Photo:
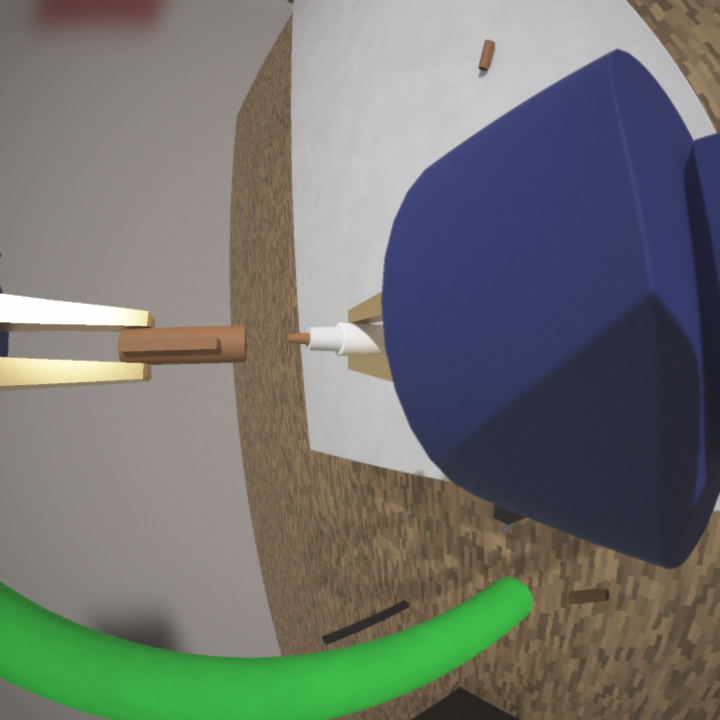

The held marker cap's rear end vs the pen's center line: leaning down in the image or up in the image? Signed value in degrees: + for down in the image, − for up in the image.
2
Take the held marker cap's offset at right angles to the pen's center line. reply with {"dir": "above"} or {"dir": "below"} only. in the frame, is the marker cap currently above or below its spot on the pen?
{"dir": "below"}
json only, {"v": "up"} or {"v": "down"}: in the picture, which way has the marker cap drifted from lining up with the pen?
{"v": "down"}
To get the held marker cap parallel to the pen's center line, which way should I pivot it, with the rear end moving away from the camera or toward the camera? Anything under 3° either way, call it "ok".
Toward
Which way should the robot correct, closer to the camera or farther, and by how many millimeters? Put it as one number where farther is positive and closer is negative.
+6.9 mm
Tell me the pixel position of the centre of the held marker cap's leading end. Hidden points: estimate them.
[245, 343]
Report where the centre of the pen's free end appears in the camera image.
[288, 338]
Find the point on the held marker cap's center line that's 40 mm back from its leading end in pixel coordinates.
[144, 346]
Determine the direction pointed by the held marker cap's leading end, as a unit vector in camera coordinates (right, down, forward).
[0.96, -0.03, 0.29]
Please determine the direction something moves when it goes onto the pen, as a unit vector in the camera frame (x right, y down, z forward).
[0.91, 0.00, 0.40]
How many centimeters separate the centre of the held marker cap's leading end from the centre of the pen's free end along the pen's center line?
1.78 cm
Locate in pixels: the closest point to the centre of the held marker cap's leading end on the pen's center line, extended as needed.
[244, 337]
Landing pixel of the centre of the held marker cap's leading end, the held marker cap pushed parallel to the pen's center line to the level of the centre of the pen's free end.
[291, 344]
